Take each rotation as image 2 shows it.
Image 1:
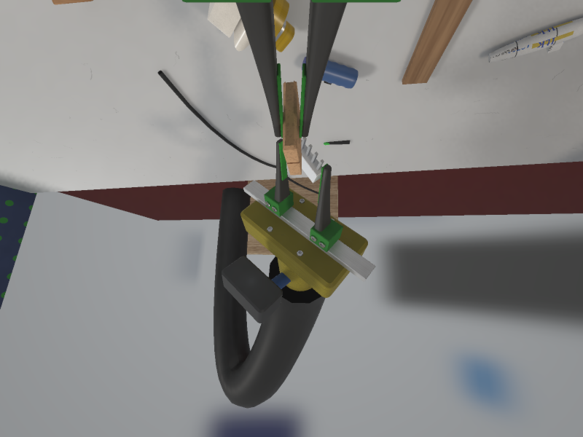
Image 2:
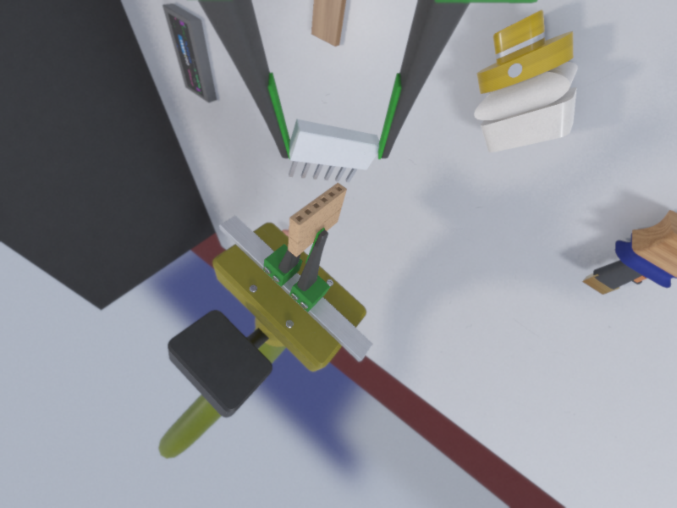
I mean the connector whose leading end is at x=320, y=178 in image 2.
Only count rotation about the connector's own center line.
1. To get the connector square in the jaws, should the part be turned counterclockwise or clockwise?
clockwise
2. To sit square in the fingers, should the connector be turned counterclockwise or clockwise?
clockwise
